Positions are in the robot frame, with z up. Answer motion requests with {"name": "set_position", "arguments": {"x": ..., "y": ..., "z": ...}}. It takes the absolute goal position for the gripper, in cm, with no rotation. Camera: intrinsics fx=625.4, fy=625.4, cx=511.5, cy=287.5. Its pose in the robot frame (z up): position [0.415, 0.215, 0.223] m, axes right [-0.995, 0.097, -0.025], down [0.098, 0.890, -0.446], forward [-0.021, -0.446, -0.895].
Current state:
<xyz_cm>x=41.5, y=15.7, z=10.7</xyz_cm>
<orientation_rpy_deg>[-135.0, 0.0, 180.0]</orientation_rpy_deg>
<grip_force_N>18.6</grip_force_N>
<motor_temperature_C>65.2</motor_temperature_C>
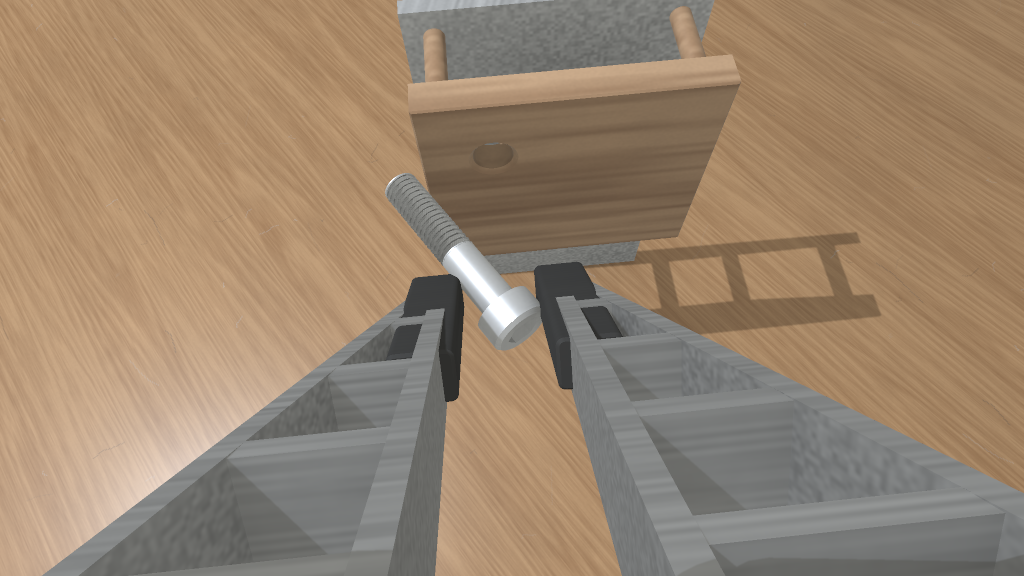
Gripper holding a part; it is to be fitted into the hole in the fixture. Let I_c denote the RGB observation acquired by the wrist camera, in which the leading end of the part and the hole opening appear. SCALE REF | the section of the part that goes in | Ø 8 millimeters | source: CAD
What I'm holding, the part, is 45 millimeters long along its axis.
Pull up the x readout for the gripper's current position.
41.5 cm

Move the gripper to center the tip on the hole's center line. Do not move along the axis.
{"name": "set_position", "arguments": {"x": 39.4, "y": 15.7, "z": 10.8}}
